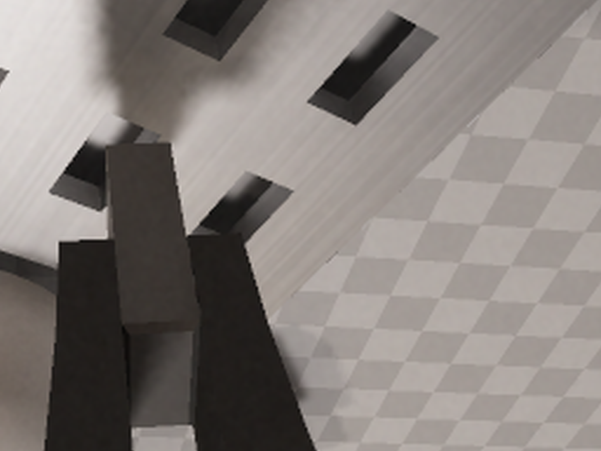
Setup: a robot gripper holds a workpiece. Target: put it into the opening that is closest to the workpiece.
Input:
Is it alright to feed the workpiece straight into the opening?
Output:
Not yet. Swing the workpiece's rear end 7° farther from the camera, pivoting on its tip. Roll it 30° clockwise, as seen from its rear end. Move the workpiece 4 mm left and 5 mm farther from the camera. Then guide it straight in.
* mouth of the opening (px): [103, 164]
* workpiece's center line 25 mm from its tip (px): [156, 347]
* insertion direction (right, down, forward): [-0.08, -0.73, 0.68]
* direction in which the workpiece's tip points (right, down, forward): [-0.09, -0.65, 0.76]
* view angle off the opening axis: 43°
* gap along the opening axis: 10 mm
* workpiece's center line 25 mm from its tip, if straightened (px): [153, 366]
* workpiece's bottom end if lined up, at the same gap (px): [107, 223]
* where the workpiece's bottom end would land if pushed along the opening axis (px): [132, 132]
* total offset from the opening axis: 6 mm
